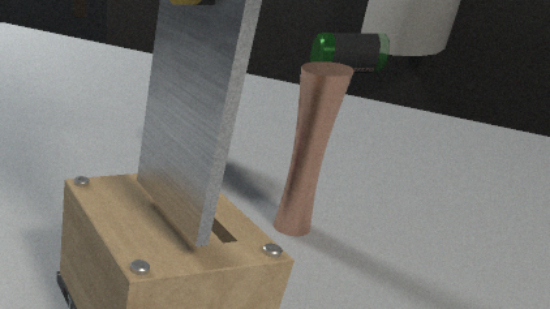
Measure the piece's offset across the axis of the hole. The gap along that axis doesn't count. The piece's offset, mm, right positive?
-10.1 mm
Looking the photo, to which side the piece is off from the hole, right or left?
Left
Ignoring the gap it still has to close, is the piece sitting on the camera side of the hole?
Yes
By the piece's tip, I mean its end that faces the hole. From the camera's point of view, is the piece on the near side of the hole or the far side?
The near side.
